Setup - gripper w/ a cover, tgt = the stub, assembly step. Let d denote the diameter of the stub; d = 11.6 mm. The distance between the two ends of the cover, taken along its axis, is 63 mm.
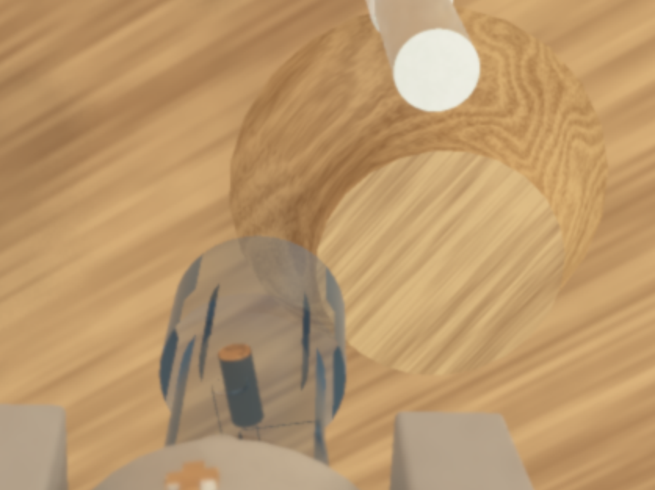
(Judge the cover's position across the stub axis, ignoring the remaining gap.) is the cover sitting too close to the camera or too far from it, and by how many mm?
too far from the camera, 16.9 mm
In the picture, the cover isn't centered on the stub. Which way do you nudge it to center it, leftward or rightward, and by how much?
Rightward, 27.8 mm
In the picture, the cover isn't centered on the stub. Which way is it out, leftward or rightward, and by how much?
Leftward, 27.8 mm
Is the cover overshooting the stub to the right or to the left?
left
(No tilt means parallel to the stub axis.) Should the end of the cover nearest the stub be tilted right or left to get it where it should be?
left
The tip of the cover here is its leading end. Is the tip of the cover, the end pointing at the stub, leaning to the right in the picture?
Yes
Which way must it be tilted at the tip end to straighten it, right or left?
left
